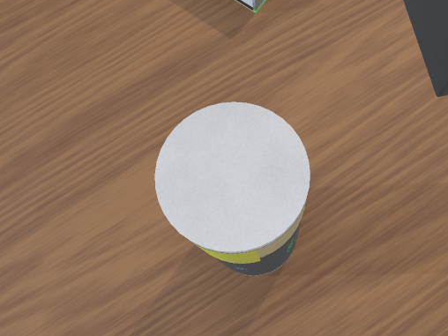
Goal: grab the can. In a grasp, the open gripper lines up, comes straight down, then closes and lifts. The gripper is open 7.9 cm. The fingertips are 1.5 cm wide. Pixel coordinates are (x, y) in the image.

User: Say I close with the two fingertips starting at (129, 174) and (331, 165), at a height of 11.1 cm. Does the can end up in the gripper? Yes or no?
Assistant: Yes
